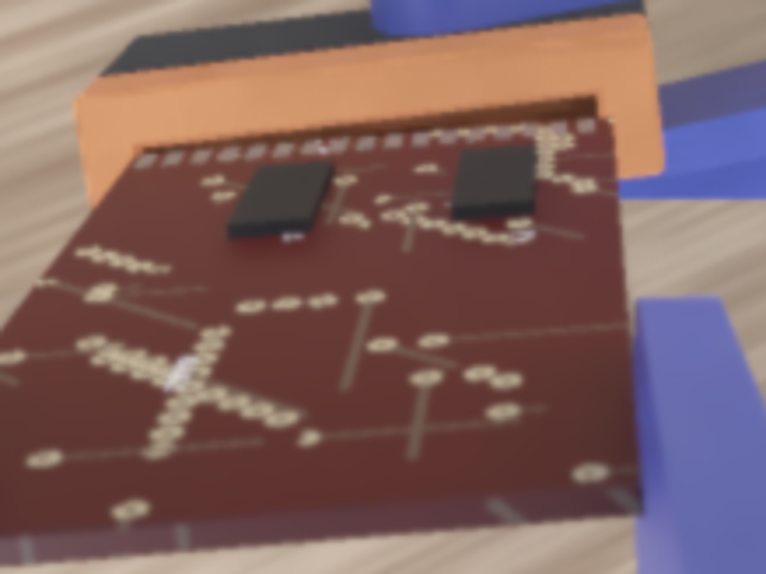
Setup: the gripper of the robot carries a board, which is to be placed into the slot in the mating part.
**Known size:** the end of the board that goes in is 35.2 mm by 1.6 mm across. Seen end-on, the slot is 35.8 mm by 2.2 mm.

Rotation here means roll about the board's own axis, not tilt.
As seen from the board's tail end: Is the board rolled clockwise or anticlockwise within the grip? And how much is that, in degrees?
Anticlockwise, 5°
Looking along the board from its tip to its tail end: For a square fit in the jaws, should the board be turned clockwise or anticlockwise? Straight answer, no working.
Anticlockwise
